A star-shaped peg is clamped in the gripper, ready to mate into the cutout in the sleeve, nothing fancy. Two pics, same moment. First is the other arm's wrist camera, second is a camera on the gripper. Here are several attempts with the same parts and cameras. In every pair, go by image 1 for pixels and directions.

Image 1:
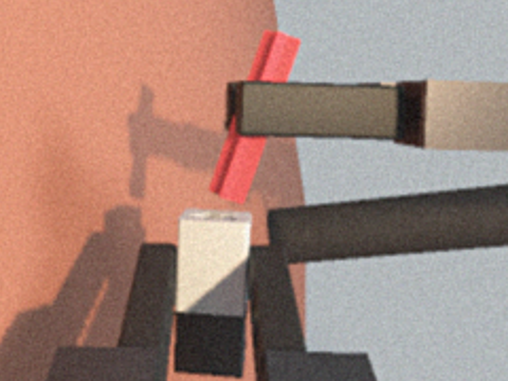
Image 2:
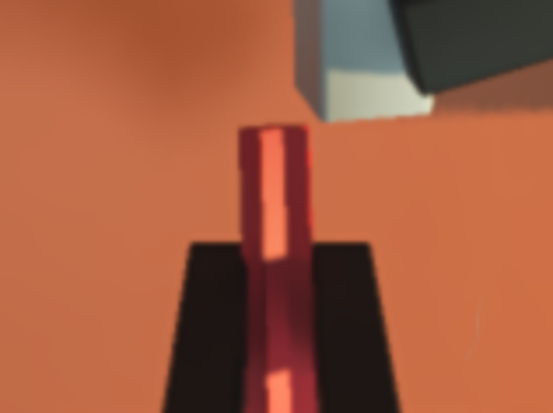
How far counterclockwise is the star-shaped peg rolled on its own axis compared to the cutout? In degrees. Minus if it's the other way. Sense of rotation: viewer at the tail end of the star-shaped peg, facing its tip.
-1
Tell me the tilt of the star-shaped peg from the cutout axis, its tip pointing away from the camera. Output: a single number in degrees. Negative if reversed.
-1
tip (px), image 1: (227, 197)

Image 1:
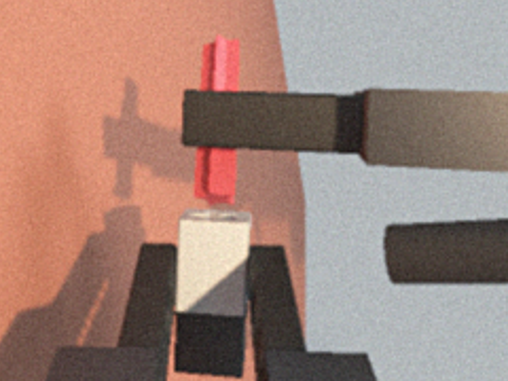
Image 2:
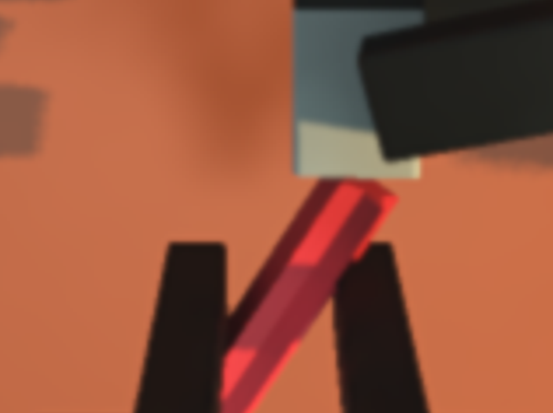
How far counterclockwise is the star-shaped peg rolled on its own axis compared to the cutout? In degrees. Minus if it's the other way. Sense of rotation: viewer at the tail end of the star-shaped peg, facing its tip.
+5
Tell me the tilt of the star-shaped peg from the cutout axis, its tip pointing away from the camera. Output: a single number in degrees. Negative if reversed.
-30
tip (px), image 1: (216, 198)

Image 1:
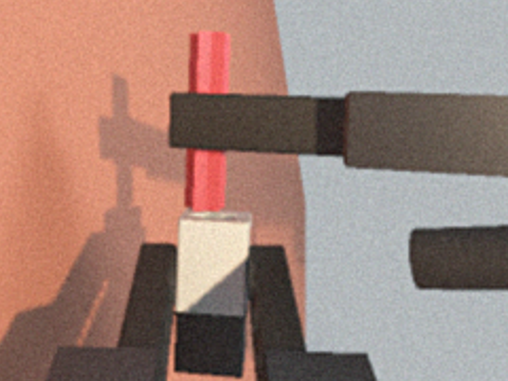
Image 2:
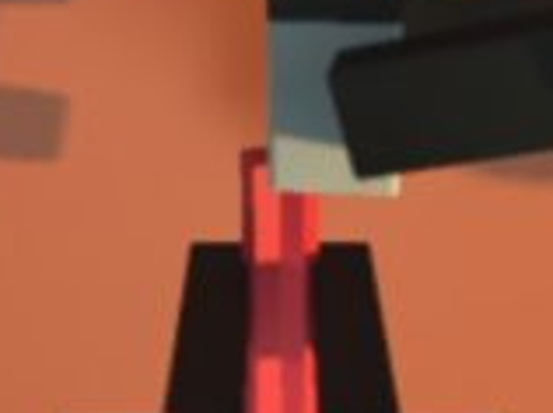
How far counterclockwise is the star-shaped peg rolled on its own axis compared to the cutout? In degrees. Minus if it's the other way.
-7
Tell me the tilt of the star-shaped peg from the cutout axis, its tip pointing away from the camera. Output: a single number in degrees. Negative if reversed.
0
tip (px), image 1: (204, 208)

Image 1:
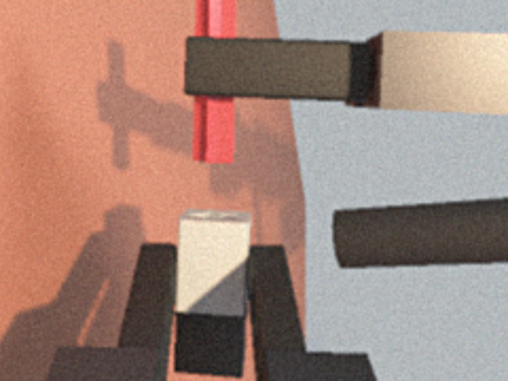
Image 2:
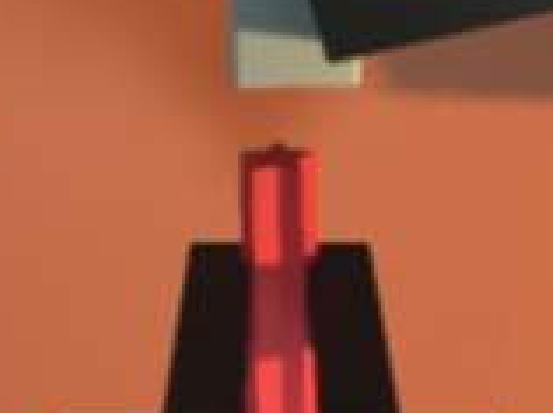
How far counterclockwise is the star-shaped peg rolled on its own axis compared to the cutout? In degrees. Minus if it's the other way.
+2
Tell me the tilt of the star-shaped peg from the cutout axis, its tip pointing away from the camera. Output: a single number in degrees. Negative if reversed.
0
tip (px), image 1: (214, 161)
